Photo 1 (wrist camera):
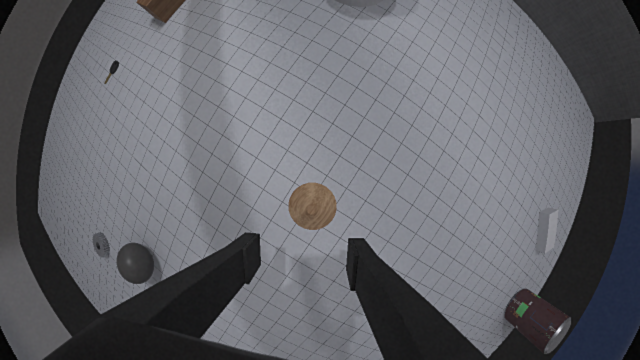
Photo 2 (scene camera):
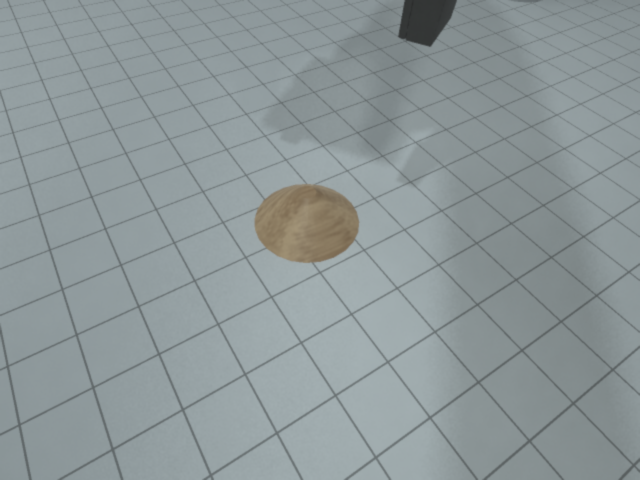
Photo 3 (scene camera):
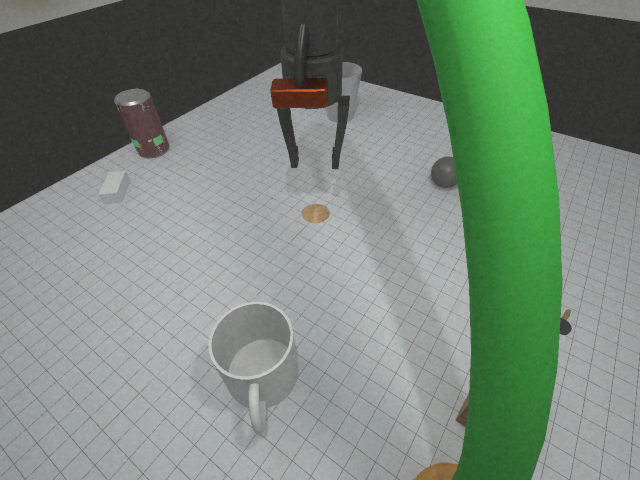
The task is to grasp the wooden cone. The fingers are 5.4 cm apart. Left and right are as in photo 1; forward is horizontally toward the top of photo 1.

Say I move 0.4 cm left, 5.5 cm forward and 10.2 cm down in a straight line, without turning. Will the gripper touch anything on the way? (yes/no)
yes
